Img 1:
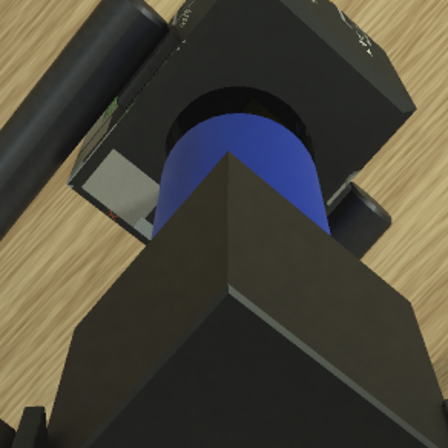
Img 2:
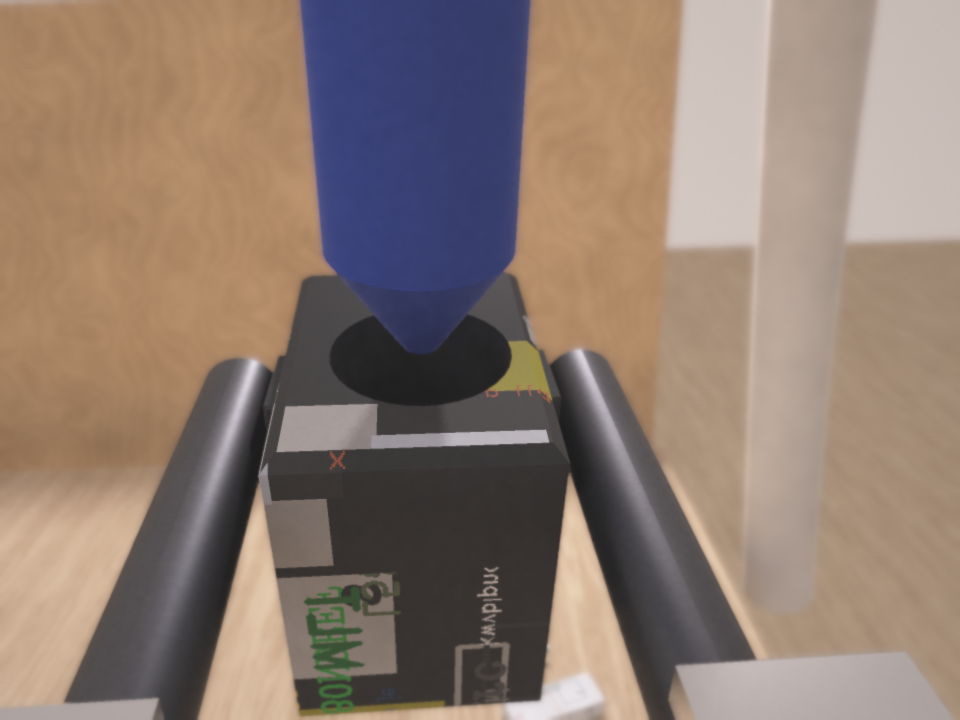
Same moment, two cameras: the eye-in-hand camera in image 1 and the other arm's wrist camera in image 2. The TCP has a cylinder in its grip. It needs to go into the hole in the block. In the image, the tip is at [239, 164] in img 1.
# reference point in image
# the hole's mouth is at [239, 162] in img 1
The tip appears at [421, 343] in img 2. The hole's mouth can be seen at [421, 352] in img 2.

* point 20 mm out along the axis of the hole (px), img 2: [419, 230]
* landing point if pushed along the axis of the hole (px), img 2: [421, 352]
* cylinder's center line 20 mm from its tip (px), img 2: [419, 220]
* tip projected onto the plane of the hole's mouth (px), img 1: [239, 162]
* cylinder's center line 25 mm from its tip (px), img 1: [240, 208]
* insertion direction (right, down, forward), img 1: [-0.09, -0.47, 0.88]
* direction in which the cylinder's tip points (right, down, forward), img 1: [-0.09, -0.47, 0.88]
